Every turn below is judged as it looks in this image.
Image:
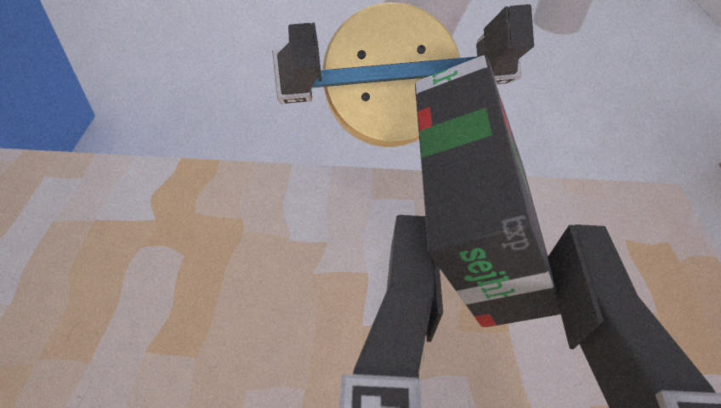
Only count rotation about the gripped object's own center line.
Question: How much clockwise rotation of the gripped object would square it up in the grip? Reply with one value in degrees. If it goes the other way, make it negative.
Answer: 30
